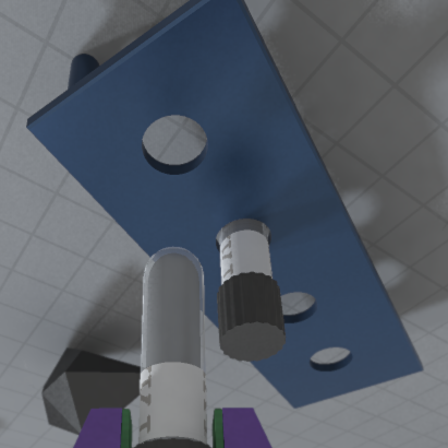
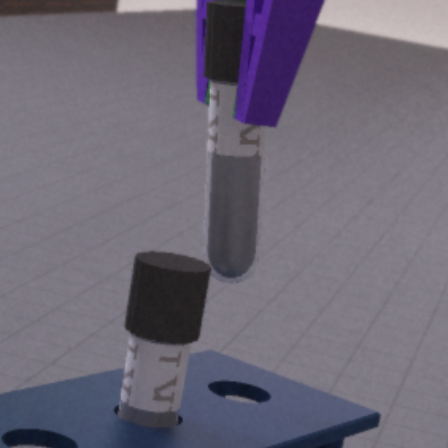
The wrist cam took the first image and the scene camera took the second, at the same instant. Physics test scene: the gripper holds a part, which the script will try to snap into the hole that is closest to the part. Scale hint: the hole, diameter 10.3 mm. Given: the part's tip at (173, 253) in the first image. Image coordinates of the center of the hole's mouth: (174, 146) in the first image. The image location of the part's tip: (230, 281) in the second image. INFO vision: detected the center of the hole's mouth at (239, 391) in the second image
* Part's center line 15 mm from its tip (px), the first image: (173, 342)
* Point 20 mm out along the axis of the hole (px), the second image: (261, 270)
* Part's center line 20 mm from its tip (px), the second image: (236, 152)
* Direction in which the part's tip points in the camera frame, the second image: [-0.05, 0.93, 0.36]
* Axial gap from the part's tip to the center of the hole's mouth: 17.8 mm
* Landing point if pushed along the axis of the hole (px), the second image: (210, 389)
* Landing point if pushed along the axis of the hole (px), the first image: (173, 173)
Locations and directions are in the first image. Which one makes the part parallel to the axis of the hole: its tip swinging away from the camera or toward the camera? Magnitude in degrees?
7 degrees away
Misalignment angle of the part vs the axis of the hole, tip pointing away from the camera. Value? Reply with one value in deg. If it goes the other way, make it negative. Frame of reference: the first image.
-7
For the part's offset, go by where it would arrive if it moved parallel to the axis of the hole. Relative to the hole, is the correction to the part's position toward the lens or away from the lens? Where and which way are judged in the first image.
Toward the lens
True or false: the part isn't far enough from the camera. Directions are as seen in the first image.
False
